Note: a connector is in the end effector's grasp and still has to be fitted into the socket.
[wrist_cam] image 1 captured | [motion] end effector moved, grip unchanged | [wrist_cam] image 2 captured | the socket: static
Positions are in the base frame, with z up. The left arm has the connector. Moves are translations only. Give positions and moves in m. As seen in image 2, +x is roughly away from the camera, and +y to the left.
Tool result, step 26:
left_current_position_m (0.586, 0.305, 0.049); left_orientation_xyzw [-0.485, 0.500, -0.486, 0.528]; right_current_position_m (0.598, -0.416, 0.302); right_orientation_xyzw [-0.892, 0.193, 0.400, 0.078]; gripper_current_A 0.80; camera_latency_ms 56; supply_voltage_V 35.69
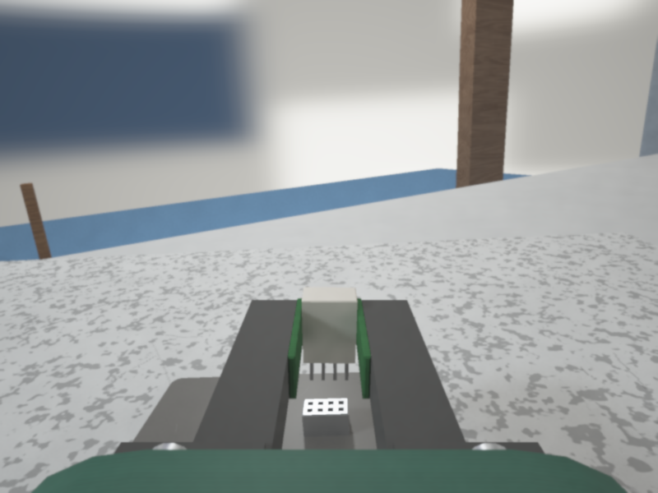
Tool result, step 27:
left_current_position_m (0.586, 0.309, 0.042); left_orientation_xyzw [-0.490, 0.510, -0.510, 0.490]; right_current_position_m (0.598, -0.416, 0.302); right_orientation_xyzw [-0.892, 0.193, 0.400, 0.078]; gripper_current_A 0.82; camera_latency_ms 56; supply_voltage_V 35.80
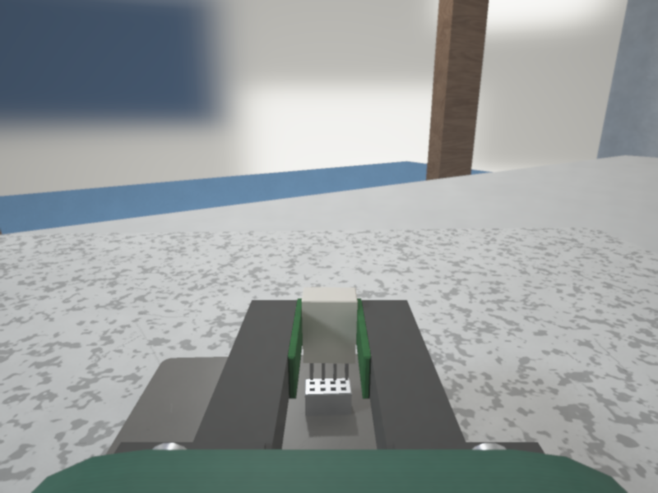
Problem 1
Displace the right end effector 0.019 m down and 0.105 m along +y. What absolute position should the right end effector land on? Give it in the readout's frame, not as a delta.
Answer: (0.598, -0.311, 0.283)
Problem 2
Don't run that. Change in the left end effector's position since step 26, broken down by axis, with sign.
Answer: (0.000, 0.004, -0.007)
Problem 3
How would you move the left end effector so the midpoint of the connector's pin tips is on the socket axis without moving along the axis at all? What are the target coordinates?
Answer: (0.597, 0.309, 0.042)
